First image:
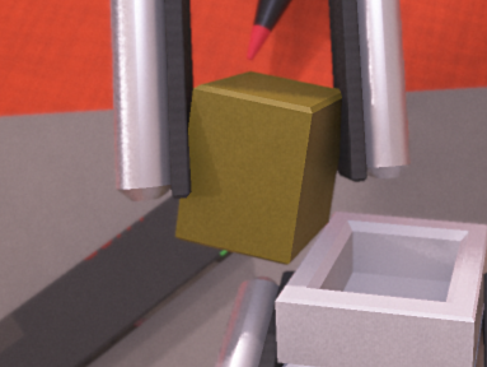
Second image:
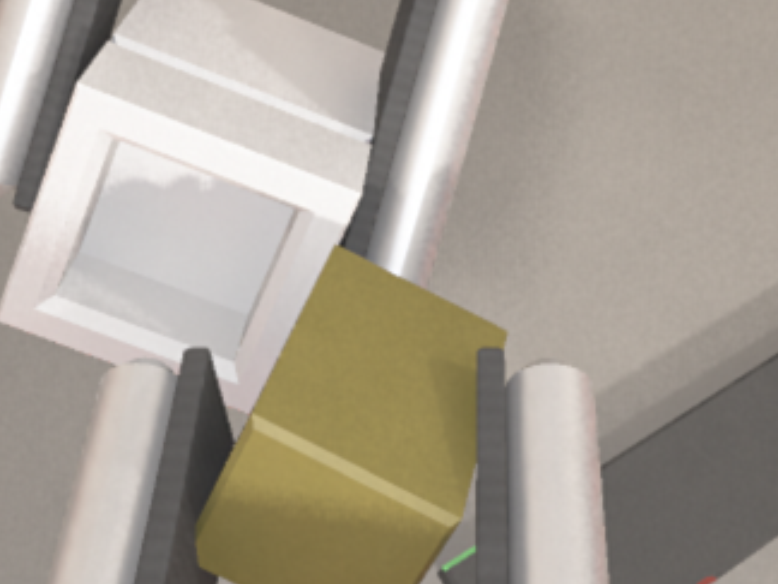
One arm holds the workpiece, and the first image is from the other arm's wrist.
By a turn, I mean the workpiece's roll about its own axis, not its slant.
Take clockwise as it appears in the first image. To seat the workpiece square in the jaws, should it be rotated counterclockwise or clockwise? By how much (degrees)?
Counterclockwise, 26 degrees

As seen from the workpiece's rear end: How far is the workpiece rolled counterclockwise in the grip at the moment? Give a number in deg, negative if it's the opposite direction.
-26
